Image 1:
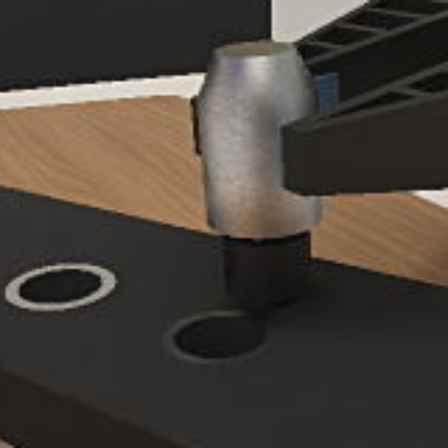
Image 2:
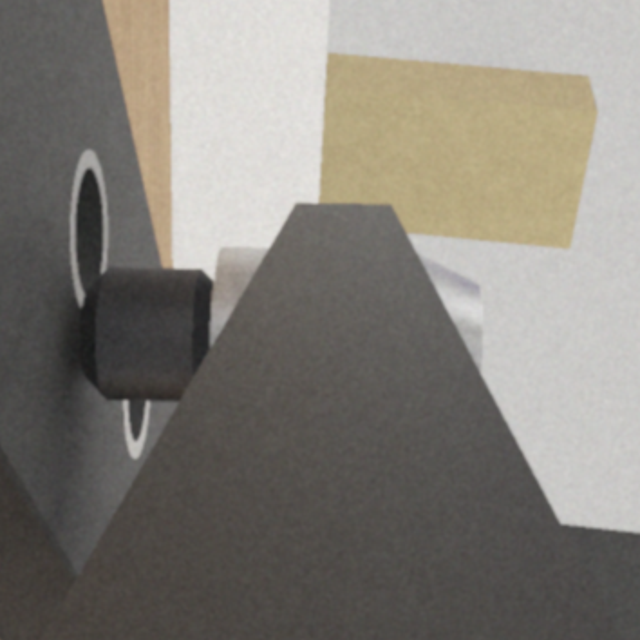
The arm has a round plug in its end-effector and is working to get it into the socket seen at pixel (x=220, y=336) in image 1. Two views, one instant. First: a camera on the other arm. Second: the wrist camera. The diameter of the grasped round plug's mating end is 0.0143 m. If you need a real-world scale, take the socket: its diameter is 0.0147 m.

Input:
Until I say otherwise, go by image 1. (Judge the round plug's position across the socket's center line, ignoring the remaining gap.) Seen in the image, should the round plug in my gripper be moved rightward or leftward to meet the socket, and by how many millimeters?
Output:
Leftward, 8.2 mm
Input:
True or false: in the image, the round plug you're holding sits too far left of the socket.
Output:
False
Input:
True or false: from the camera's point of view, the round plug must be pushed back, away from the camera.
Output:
False
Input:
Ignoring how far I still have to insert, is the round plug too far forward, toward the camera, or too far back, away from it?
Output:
It's too far back.
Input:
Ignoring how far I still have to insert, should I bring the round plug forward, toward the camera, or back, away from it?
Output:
I should bring it forward.
